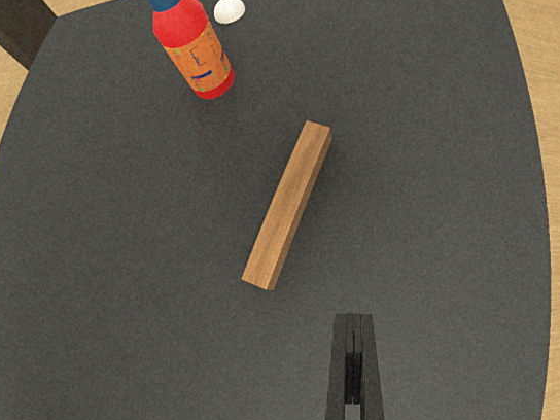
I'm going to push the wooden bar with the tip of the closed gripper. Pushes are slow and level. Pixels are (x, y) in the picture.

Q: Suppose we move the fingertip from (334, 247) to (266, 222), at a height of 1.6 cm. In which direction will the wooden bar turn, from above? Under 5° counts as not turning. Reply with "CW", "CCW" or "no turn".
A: CW
